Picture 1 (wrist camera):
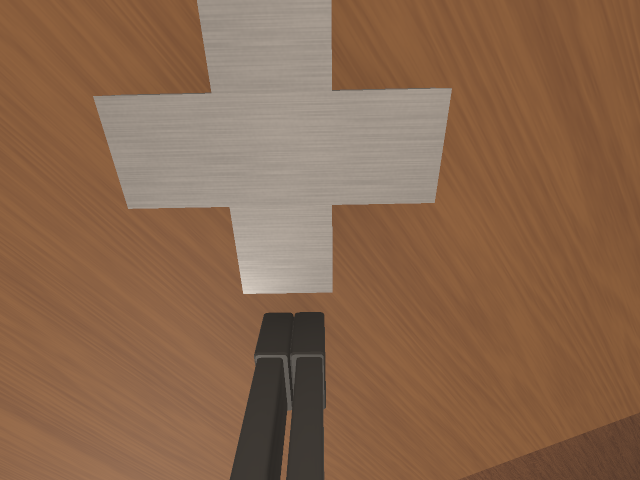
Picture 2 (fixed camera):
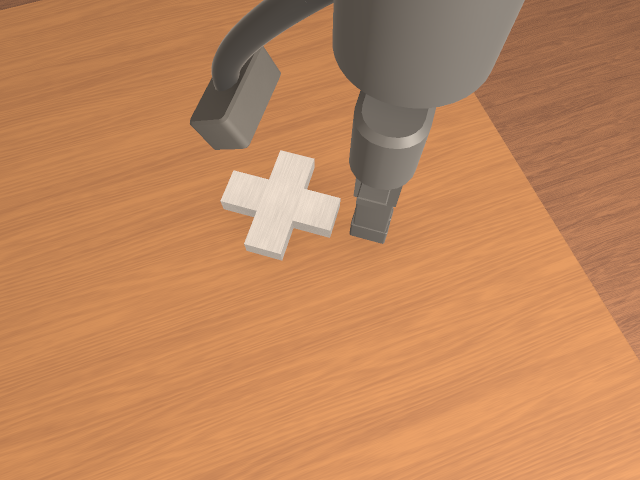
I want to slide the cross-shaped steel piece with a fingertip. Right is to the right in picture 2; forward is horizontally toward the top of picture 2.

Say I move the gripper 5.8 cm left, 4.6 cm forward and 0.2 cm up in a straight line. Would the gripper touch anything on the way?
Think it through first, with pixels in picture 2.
Path of the gripper's tip: (369, 227) to (289, 170)
Height above the table: 0.5 cm to 0.7 cm
After 1.5 cm, a finger hits the cross-shaped steel piece at (336, 212).
Answer: Yes.
